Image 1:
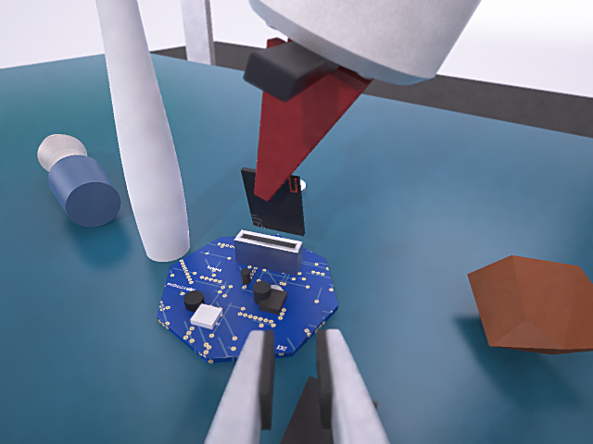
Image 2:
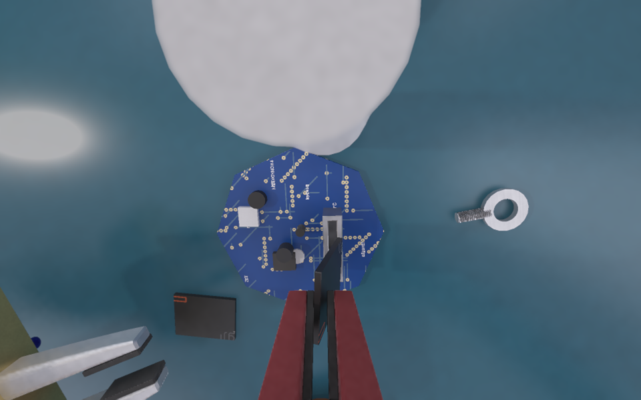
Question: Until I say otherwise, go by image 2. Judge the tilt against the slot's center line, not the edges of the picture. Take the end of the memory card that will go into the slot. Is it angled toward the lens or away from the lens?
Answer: Away from the lens
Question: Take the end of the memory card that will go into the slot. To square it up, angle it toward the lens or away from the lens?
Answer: Toward the lens
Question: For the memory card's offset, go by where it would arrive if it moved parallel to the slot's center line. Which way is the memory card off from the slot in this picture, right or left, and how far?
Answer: Right, 2 mm
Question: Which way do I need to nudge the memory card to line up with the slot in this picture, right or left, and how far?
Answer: Left, 2 mm
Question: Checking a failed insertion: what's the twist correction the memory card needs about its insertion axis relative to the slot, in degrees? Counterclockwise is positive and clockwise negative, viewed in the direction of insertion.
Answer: 3°
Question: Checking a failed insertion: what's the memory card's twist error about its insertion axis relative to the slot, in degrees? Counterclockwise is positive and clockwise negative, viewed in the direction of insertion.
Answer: -3°
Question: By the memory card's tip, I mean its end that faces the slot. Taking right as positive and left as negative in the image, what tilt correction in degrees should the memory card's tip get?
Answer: -13°
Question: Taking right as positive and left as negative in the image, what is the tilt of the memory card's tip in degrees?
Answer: 13°
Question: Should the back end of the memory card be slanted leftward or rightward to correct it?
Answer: It should be slanted rightward.
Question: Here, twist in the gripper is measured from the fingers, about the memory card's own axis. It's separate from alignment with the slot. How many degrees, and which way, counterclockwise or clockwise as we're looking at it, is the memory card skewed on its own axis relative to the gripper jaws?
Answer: 2 degrees clockwise
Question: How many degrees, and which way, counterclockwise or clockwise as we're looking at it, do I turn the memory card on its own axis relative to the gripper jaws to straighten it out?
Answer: 2 degrees counterclockwise
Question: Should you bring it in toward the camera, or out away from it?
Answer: In toward the camera
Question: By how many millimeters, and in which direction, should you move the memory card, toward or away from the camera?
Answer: 4 mm toward the camera
